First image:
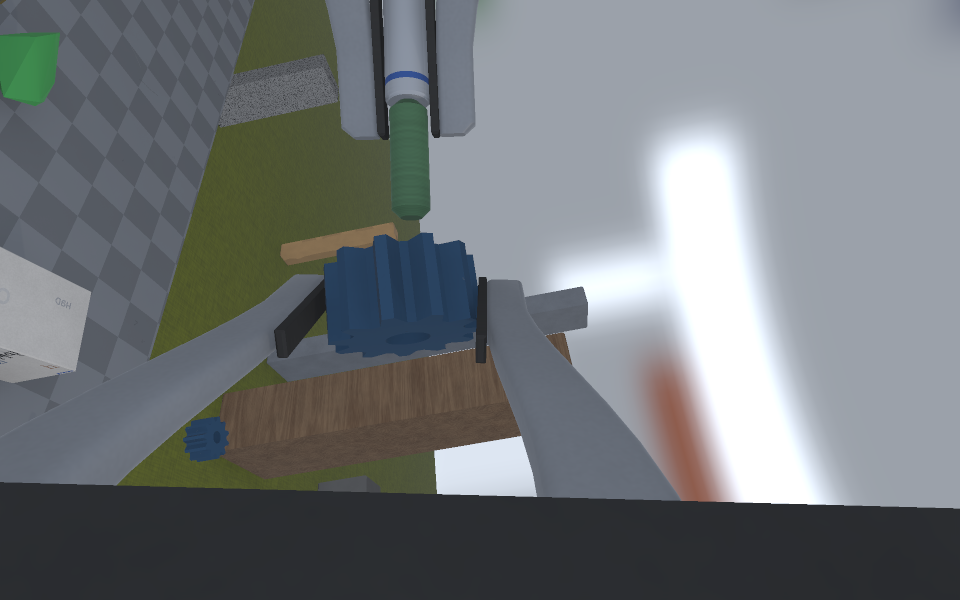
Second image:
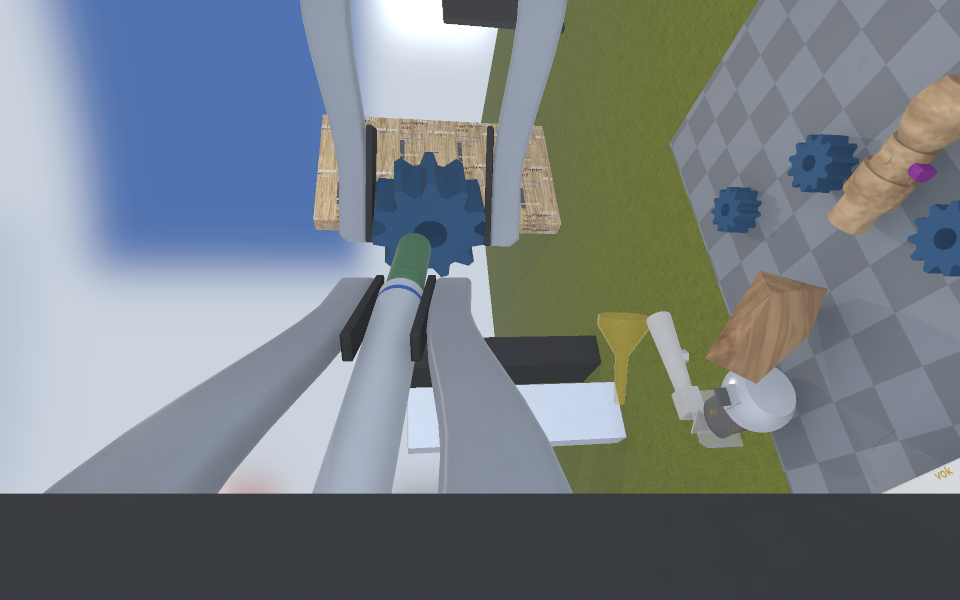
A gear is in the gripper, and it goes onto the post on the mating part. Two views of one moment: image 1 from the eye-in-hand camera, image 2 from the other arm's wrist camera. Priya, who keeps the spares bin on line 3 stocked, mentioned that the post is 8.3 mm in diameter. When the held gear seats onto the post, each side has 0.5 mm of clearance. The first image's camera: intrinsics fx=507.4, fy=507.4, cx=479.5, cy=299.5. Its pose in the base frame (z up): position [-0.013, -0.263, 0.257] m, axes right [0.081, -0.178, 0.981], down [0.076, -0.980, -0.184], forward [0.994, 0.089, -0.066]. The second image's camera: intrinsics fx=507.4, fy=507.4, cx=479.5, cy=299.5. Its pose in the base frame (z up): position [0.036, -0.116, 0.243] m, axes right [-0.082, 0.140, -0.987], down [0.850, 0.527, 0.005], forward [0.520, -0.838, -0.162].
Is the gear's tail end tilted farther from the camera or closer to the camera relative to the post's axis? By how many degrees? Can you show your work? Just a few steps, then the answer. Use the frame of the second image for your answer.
Leading end at (430, 234)
10 mm back along its center line: (428, 213)
If it were straight, that would be at (433, 220)
The difference has a component of 6.2 px closer to the camera
At about 3.25 px/mm, that's 6.2 / 3.25 = 1.9 mm
Its tail end leans asin(1.9 / 10) = 11° that way, so its leading end points farther from the camera
Answer: closer, 11°
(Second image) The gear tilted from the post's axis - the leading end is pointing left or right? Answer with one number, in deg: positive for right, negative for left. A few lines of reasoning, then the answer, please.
Leading end at (430, 234)
10 mm back along its center line: (428, 213)
If it were straight, that would be at (433, 220)
The difference has a component of 5.8 px left
At about 3.52 px/mm, that's 5.8 / 3.52 = 1.6 mm
Its tail end leans asin(1.6 / 10) = 9° that way, so its leading end points right
Answer: +9
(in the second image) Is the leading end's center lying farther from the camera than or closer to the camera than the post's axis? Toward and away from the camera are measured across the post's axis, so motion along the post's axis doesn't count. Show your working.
The second image: leading end at (430, 234), post at (415, 245)
The first image: leading end at (400, 265), post at (411, 217)
Let g be the gap along the axis, d the offset away from the second image's camera, and s the offset to the right in the second image
s ≈ 3.2 mm
In the second image it looks 3.7 mm out along the axis: 0.44 g - 0.9 d + 0.03 s = 3.7
In the first image it looks 10.0 mm out along the axis: 0.97 g + 0.22 d + 0.09 s = 10.0
Solving: g = 9.8 mm, d = 0.8 mm
Answer: farther
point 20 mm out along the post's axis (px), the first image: (414, 311)
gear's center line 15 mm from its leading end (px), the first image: (407, 332)
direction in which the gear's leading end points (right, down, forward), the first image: [-0.15, -0.94, 0.30]
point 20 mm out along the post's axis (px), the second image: (423, 215)
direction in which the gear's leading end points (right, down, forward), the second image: [0.11, 0.70, -0.71]
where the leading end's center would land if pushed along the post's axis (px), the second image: (427, 250)
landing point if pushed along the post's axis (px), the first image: (399, 220)
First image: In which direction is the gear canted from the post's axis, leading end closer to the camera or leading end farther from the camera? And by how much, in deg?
farther, 14°
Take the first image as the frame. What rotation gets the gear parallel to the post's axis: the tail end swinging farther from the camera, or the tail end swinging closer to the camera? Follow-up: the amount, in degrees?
farther, 14°
